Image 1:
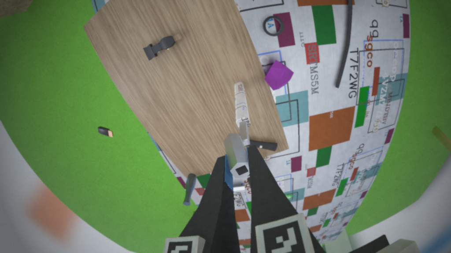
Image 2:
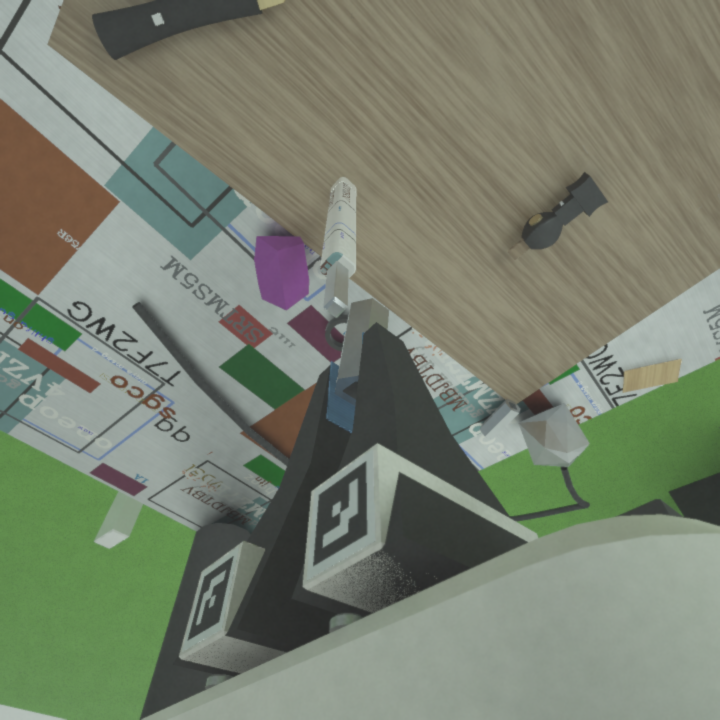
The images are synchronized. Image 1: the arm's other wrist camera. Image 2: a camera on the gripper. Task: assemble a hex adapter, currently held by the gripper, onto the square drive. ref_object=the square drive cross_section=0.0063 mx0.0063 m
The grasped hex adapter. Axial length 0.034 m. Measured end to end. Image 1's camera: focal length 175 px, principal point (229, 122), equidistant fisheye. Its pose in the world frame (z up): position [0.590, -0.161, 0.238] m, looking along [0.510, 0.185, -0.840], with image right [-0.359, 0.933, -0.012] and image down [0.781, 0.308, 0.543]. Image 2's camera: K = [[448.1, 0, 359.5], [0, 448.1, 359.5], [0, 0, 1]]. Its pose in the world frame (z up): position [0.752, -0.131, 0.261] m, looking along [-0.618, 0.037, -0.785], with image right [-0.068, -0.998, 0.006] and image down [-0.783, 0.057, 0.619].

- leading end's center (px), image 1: (232, 140)
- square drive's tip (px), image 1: (245, 143)
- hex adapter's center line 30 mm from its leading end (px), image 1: (240, 165)
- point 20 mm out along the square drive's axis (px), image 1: (246, 161)
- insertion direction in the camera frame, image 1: [0.01, -0.54, 0.84]
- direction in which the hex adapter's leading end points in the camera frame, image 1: [-0.15, -0.46, 0.88]
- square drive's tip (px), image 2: (335, 308)
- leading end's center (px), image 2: (368, 314)
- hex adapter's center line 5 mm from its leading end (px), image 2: (366, 324)
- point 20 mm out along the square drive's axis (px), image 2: (332, 342)
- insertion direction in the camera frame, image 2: [-0.01, -0.62, 0.79]
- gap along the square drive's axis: 3 mm
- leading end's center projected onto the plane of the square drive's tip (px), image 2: (368, 310)
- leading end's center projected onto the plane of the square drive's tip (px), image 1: (232, 138)
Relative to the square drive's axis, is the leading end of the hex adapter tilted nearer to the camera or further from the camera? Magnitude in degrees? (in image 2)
nearer, 9°
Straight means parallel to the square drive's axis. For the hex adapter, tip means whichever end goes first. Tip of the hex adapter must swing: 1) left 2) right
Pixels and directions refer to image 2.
1
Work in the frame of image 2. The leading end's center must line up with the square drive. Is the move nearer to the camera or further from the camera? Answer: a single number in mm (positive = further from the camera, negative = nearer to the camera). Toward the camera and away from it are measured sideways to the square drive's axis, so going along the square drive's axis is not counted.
0
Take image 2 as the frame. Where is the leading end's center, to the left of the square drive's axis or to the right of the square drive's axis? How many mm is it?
right, 11 mm
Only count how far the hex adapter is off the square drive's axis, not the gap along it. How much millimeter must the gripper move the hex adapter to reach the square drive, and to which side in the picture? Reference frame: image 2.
11 mm to the left
